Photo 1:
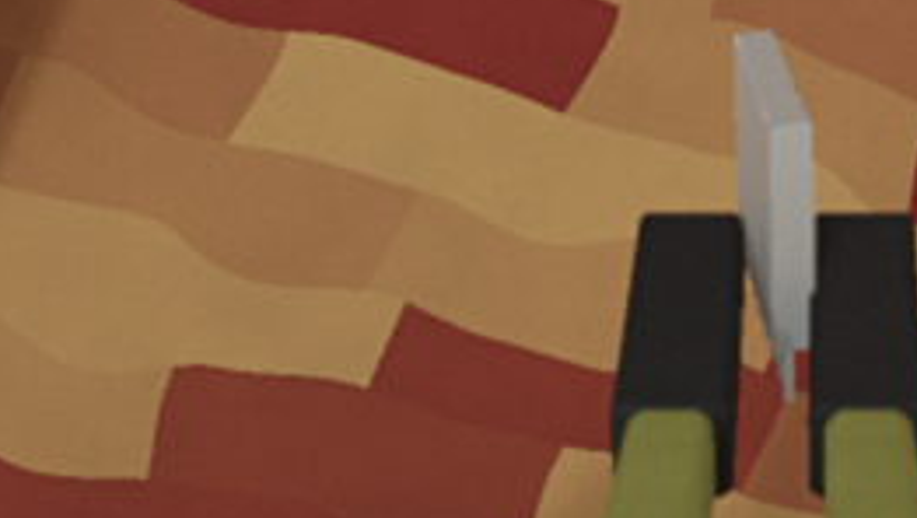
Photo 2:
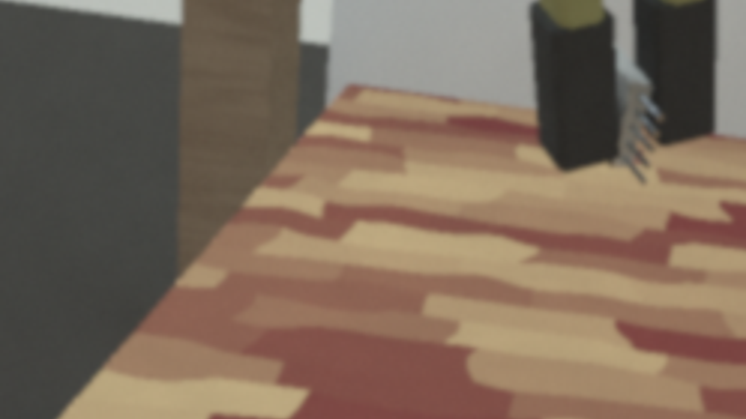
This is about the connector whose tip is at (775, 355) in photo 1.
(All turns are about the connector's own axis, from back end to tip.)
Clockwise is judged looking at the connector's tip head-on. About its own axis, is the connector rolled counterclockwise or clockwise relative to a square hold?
Clockwise

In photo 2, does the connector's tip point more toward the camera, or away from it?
Toward
